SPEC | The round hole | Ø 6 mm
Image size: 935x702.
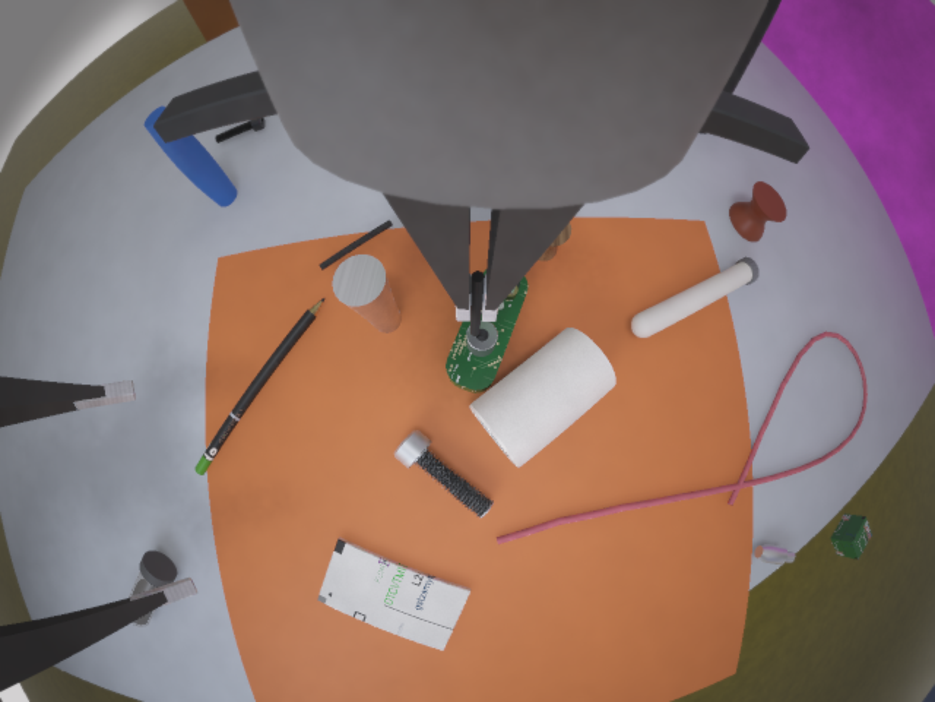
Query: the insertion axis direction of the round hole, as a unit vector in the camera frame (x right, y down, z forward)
[0.01, 0.22, 0.97]

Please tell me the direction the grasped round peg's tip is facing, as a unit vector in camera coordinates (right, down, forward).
[0.00, 0.32, 0.95]

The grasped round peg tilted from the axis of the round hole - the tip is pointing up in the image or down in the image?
Down

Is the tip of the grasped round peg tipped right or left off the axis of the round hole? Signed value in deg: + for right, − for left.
-1

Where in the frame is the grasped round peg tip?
[474, 331]

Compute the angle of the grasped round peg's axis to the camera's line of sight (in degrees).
21 degrees

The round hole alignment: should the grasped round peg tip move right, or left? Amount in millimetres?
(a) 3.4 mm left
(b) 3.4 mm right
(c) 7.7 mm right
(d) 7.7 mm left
b

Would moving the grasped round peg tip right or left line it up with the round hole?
Right

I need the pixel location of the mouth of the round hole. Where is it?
[482, 334]

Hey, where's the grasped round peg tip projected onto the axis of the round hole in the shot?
[482, 332]

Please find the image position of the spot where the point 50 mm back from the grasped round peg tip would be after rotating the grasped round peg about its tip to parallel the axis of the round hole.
[476, 293]

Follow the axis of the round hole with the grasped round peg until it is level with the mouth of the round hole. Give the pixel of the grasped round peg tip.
[474, 334]

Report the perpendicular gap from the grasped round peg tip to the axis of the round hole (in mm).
3.4 mm
